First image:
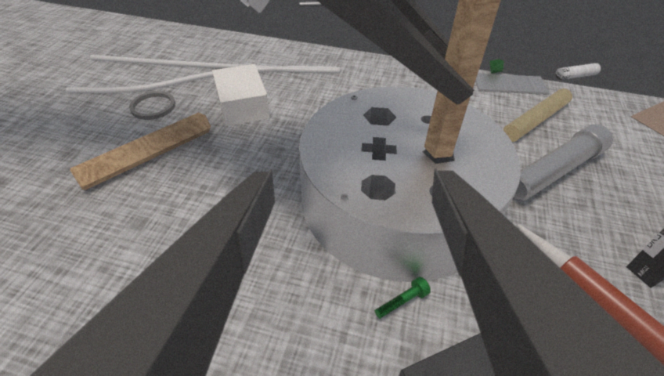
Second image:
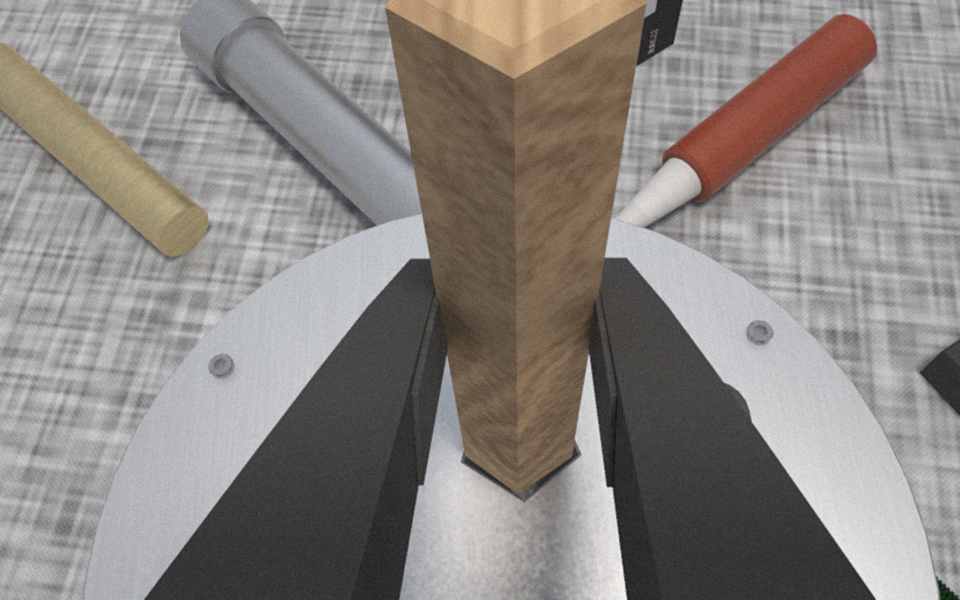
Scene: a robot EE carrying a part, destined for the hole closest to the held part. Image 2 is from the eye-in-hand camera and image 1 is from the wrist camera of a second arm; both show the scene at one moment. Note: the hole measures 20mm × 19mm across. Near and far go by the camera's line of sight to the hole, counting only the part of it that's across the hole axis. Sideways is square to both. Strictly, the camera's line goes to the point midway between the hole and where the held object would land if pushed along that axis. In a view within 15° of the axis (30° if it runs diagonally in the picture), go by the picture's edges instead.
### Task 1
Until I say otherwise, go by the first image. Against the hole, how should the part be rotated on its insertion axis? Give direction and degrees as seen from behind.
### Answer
Anticlockwise 4.3°
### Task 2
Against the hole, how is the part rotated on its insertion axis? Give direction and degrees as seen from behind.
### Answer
Clockwise 4.3°
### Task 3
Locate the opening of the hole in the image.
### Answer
[439, 153]
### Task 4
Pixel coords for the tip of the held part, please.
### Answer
[438, 150]
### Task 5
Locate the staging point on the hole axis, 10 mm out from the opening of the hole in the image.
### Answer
[443, 140]
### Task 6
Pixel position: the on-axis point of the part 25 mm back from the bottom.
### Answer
[447, 117]
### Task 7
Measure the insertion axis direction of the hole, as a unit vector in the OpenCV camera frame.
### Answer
[-0.02, 0.69, 0.72]
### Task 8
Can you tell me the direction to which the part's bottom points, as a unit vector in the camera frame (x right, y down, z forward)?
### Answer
[-0.02, 0.69, 0.72]
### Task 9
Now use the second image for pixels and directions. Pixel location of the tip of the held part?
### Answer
[518, 441]
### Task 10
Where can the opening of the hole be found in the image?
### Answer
[519, 439]
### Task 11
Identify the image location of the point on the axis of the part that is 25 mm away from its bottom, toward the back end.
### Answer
[517, 387]
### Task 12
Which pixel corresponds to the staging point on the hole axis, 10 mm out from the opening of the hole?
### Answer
[519, 420]
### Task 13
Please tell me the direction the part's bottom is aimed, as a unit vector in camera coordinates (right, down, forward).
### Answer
[0.05, 0.46, 0.88]
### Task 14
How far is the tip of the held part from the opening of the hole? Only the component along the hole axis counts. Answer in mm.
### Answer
2.0 mm
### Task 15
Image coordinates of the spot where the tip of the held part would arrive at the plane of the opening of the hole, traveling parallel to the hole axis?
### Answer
[518, 445]
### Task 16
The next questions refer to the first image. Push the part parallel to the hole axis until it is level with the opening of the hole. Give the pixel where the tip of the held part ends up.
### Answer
[438, 152]
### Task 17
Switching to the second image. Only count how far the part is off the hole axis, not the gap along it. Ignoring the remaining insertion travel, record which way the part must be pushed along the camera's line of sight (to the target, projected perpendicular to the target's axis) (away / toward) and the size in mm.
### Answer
Away, 1.0 mm
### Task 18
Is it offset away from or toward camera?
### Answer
Toward
